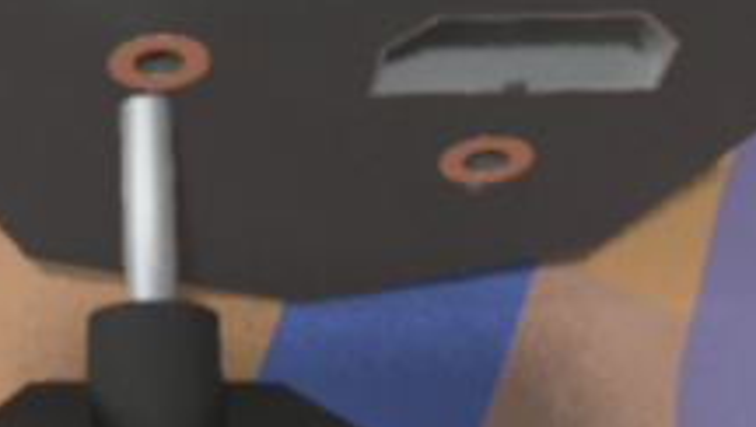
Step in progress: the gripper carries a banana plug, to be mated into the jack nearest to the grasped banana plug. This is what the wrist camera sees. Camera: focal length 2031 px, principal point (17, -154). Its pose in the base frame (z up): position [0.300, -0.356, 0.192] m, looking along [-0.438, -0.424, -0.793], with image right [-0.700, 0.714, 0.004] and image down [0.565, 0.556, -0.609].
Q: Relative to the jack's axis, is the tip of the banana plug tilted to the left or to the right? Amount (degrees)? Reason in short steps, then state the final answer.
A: Tip at (145, 100)
20 mm back along its center line: (153, 345)
If it were straight, that would be at (163, 332)
The difference has a component of 10.8 px to the left
At about 13.3 px/mm, that's 10.8 / 13.3 = 0.8 mm
Its back end leans asin(0.8 / 20) = 2° that way, so its tip points to the right
Final answer: Right, 2°
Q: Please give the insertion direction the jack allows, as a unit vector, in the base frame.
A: [-0.69, -0.72, 0.00]
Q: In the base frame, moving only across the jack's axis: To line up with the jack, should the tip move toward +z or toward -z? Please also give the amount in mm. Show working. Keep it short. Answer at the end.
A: Move to the right ≈ 1.3 mm, along [-0.72, 0.69, 0.10]
Move further from the camera ≈ 0.2 mm, along [-0.07, 0.07, -1.00]
z: 1.3 × 0.1 + 0.2 × -1.0 = -0.1 mm
Final answer: -z, 0.1 mm
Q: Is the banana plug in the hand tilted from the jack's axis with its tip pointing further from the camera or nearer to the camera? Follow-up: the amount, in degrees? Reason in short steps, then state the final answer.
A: If it were straight, the banana plug would be seen about 60° from end-on
It's seen about 67° from end-on
Its back end leans 67 - 60 = 7° further from the camera, so its tip points nearer to the camera
Final answer: Nearer, 7°
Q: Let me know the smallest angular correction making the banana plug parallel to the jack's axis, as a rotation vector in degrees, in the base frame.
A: [5, -5, 2]
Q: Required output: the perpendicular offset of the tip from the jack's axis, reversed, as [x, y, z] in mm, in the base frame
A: [-1.0, 0.9, -0.1]
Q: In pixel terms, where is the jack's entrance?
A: (158, 62)
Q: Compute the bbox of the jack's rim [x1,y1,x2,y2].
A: [132, 48, 185, 75]
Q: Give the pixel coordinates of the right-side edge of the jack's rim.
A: (185, 60)
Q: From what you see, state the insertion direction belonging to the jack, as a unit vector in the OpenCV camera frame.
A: [-0.03, -0.79, 0.61]
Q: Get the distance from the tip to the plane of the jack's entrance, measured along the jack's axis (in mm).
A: 3.6 mm
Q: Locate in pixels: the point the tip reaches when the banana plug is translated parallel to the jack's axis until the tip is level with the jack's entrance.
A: (142, 62)
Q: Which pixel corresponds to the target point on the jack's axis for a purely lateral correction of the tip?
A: (162, 100)
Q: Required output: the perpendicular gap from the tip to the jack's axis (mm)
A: 1.3 mm
